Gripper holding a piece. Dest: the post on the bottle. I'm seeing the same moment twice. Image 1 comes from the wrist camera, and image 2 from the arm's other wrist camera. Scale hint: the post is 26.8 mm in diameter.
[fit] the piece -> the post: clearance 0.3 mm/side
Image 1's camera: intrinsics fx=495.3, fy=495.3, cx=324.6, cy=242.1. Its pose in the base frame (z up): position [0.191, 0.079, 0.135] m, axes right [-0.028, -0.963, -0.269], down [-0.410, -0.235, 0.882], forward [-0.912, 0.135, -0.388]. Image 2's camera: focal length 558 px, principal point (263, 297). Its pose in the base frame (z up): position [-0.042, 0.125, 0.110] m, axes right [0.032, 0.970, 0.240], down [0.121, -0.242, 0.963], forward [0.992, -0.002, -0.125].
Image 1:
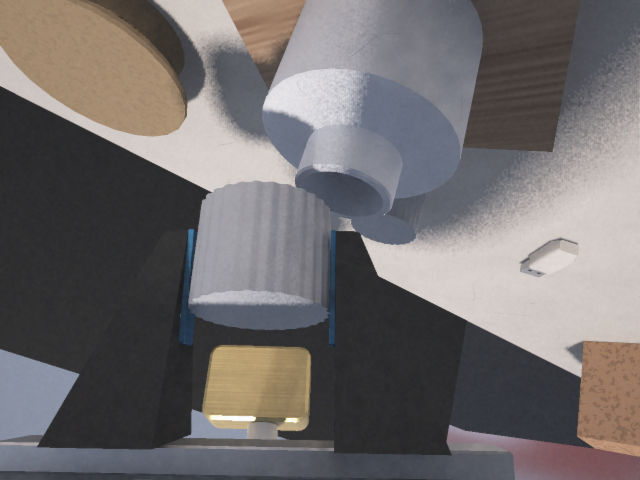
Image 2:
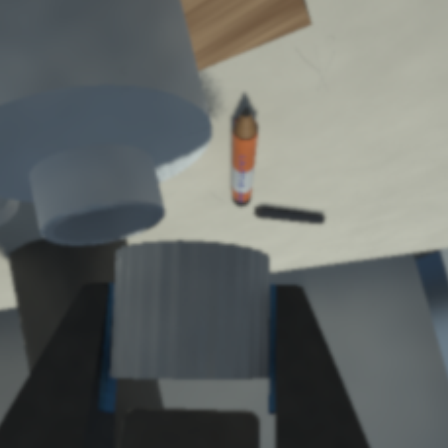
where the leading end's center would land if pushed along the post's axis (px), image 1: (280, 178)
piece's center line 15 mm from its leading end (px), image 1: (262, 268)
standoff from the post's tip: 11.2 mm
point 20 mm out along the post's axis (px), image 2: (124, 314)
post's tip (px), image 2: (105, 226)
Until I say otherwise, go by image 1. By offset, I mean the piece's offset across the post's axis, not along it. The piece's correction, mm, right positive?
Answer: 17.2 mm
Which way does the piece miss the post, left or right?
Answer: left
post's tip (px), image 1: (342, 195)
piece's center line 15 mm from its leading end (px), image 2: (192, 325)
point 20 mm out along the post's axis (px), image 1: (321, 263)
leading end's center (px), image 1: (266, 214)
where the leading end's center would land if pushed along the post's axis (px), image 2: (183, 208)
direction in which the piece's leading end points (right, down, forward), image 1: [0.02, -0.91, 0.41]
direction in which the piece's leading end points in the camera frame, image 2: [0.01, -0.99, 0.12]
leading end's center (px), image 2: (194, 256)
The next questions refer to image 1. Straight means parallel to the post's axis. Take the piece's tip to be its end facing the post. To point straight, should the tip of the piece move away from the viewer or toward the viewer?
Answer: toward
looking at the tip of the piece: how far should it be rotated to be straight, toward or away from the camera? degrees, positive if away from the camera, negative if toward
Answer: -3.2°
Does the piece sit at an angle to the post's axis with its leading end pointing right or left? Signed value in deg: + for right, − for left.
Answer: -14.3
